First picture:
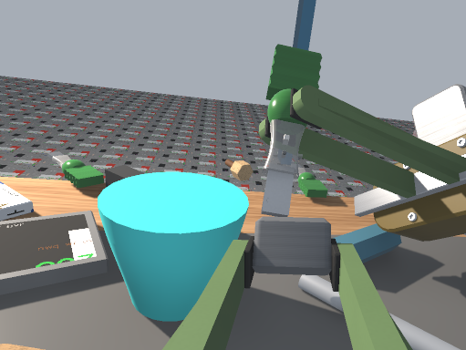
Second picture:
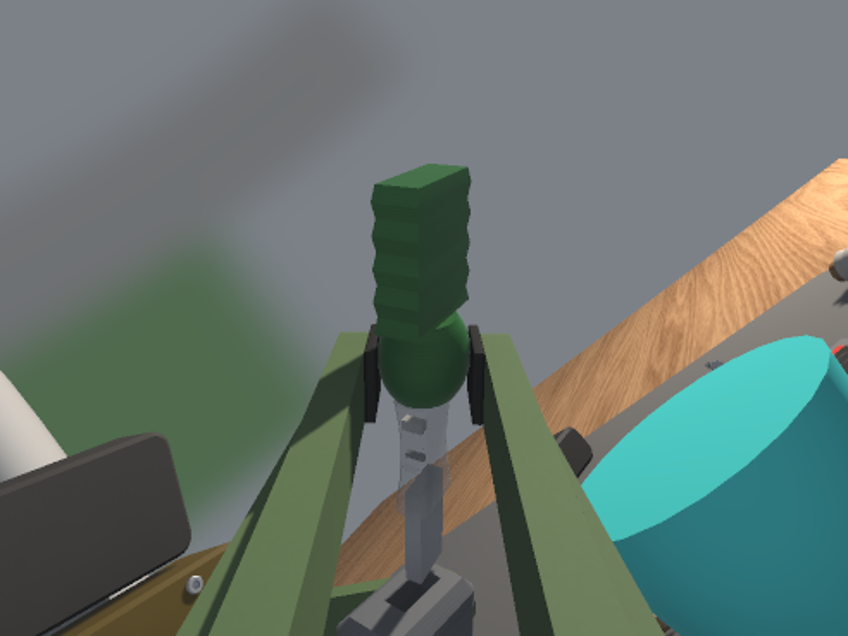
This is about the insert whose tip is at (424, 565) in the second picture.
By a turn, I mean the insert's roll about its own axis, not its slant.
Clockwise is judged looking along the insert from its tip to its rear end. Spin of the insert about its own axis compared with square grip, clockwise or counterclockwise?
Counterclockwise
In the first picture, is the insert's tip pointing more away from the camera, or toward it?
Toward
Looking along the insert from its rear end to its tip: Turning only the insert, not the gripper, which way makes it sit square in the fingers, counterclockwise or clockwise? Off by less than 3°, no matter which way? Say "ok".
Counterclockwise
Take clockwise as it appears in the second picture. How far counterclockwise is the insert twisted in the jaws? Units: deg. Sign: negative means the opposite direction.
-26
